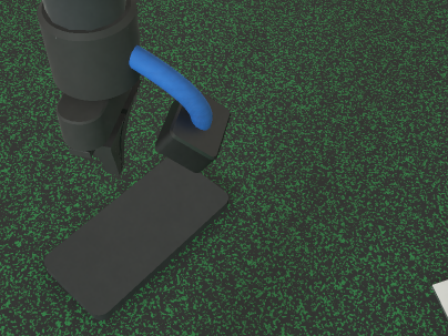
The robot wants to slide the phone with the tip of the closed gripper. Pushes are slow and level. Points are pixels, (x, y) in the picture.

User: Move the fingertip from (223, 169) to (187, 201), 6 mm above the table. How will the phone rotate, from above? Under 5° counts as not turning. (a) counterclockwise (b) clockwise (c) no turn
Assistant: c
